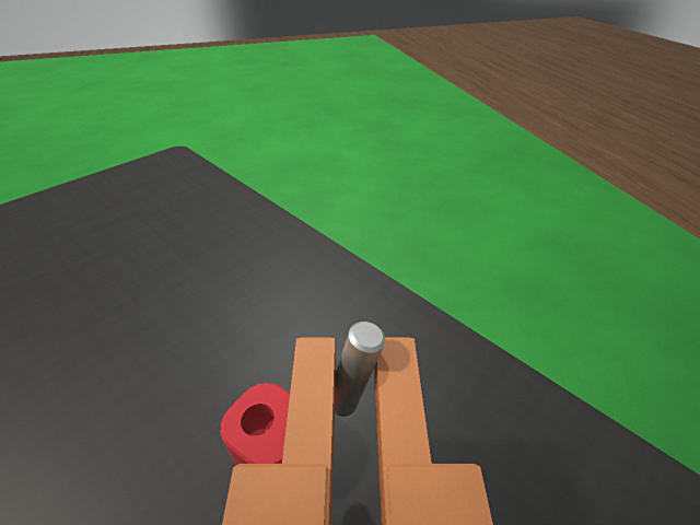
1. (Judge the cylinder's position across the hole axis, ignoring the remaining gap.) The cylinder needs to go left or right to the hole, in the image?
Left
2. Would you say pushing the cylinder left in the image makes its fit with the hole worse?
No
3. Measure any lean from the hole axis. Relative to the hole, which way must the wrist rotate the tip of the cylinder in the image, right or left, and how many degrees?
Right, 11 degrees
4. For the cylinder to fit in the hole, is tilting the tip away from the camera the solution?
No
